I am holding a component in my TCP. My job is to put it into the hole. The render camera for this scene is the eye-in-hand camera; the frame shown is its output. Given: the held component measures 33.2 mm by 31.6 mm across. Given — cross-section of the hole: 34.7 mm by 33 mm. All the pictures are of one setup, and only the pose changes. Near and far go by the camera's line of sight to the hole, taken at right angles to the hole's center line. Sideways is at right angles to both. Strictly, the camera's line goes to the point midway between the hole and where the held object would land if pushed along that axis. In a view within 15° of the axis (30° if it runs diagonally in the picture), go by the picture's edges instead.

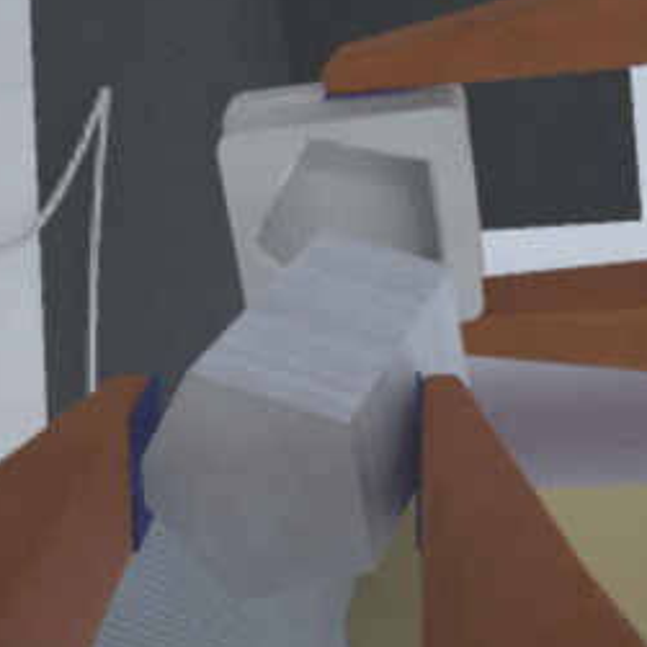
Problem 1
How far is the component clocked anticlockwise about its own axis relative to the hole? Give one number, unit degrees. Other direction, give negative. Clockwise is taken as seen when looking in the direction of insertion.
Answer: 0
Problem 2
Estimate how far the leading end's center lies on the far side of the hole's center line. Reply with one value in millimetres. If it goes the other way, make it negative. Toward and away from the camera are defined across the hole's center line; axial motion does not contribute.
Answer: +3
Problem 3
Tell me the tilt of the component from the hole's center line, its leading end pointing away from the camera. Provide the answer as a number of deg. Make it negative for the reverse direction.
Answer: -5
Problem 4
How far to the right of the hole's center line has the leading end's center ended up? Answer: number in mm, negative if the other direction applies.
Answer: +4
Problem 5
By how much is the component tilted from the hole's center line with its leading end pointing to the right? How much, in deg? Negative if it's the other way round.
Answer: +18
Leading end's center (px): (372, 327)
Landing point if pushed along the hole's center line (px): (376, 245)
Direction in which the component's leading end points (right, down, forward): [0.26, -0.33, 0.91]

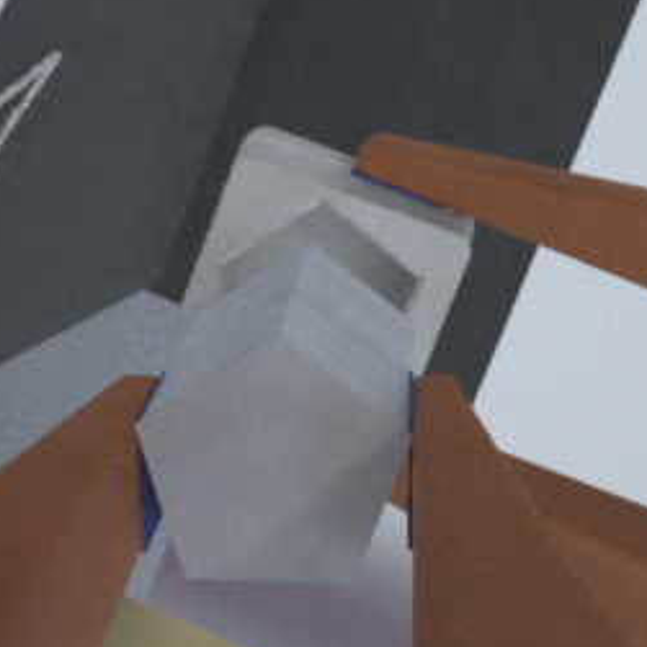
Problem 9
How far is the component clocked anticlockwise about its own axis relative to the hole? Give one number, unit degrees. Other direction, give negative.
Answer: 0
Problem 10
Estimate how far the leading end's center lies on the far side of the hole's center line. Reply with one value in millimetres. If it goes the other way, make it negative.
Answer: 0
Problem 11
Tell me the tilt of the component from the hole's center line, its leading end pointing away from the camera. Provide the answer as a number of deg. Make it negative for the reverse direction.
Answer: 0
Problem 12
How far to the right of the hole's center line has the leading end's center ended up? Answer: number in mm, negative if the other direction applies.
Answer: 0
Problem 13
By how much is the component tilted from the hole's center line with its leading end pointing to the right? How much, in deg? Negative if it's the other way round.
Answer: 0
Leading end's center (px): (305, 350)
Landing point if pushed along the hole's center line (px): (316, 306)
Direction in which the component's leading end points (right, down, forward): [-0.05, -0.19, 0.98]

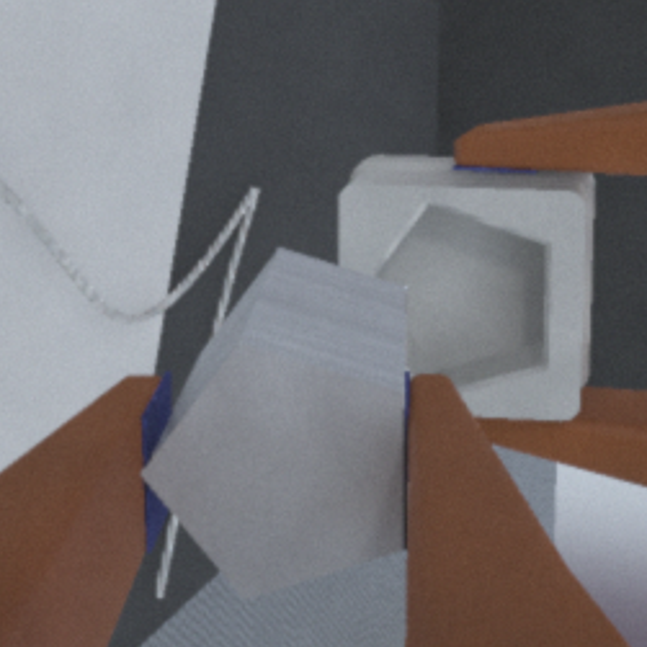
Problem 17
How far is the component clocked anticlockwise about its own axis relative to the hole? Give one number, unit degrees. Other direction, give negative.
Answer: 0
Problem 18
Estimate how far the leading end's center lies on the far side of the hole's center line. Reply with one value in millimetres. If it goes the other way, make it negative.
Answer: +10
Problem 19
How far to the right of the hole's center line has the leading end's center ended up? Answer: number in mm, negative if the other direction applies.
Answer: -17
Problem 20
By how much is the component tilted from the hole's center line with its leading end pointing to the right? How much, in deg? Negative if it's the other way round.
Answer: -8
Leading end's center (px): (315, 350)
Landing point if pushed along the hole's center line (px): (348, 305)
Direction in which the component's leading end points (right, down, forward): [-0.05, -0.18, 0.98]

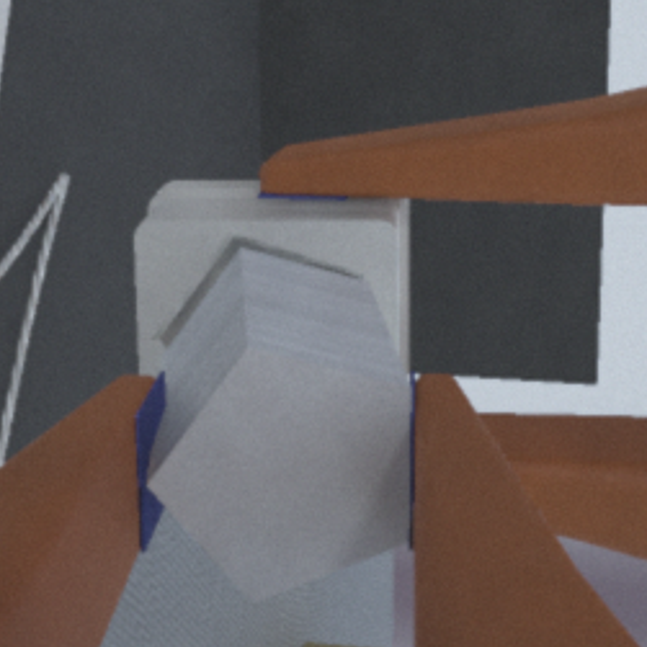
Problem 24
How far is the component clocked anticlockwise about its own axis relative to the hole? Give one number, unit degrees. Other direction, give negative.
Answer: 0
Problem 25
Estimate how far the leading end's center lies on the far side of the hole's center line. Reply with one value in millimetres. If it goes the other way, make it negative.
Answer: -4
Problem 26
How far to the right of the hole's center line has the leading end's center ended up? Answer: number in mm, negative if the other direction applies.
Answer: +2
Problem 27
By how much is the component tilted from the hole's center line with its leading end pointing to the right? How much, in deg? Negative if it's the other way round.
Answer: -9
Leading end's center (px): (278, 349)
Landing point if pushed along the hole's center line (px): (287, 321)
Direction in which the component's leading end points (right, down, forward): [-0.20, -0.20, 0.96]

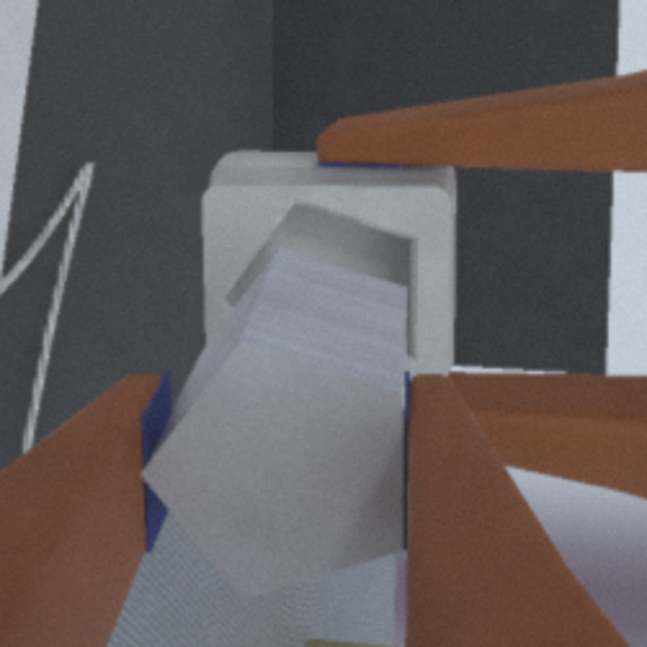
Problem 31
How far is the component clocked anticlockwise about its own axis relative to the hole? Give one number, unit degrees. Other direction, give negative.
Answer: 0
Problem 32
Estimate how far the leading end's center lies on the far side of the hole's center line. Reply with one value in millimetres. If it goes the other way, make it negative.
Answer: 0
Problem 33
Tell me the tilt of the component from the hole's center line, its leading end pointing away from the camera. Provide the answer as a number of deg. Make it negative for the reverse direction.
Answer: 0
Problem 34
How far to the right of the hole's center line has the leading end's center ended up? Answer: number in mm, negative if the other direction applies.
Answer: 0
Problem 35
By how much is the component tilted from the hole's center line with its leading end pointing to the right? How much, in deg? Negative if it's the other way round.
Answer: 0
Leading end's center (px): (315, 350)
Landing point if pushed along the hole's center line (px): (327, 299)
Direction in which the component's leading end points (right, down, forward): [-0.05, -0.18, 0.98]
